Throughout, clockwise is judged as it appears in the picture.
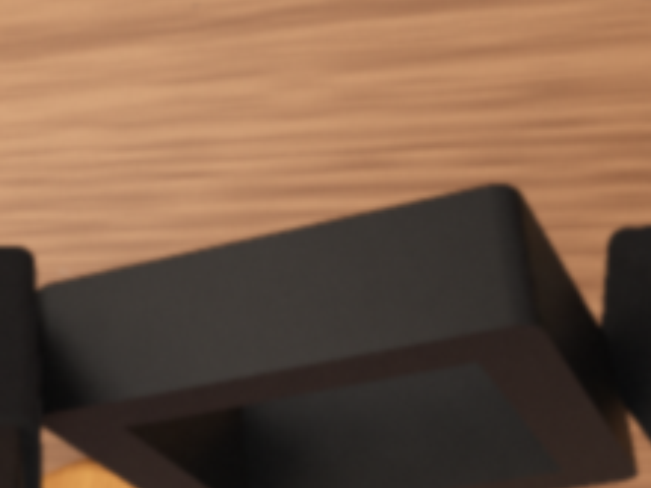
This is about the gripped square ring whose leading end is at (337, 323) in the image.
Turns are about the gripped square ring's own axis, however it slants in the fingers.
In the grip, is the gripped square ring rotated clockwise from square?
no
